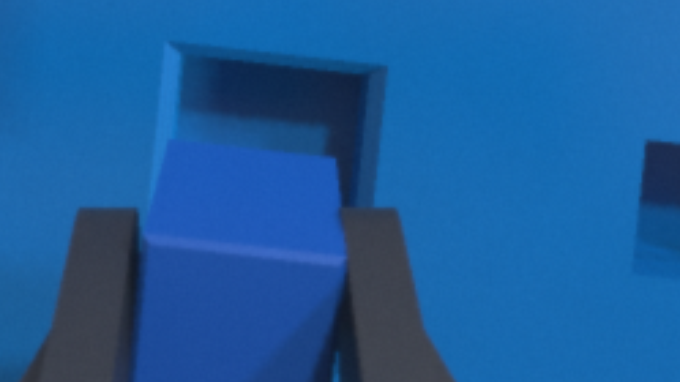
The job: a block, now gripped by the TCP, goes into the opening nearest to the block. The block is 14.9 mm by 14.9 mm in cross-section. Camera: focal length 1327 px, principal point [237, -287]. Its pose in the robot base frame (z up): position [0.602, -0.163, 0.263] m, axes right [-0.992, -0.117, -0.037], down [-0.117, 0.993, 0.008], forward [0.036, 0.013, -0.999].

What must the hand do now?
It's lined up and straight, so slide it straight in.
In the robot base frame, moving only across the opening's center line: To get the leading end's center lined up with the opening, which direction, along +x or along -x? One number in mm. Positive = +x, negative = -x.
-1.6
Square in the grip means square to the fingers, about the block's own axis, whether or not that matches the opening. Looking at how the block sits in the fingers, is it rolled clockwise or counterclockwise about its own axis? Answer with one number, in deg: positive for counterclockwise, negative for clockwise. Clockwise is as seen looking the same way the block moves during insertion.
-5.8
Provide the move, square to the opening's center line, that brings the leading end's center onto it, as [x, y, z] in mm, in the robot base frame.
[-1.6, 0.0, 0.0]
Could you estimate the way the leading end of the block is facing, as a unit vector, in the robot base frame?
[0.00, 0.00, -1.00]
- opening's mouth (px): [264, 164]
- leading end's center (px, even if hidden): [243, 229]
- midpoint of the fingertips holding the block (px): [237, 250]
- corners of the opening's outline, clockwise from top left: [178, 57], [370, 79], [350, 270], [159, 248]
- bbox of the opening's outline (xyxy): [159, 57, 370, 270]
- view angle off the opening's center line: 19.3°
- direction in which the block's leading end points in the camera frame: [0.04, -0.01, 1.00]
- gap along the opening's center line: 17.4 mm
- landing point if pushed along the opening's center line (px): [249, 161]
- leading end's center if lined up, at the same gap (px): [261, 231]
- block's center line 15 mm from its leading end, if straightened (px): [237, 305]
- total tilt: 0.1°
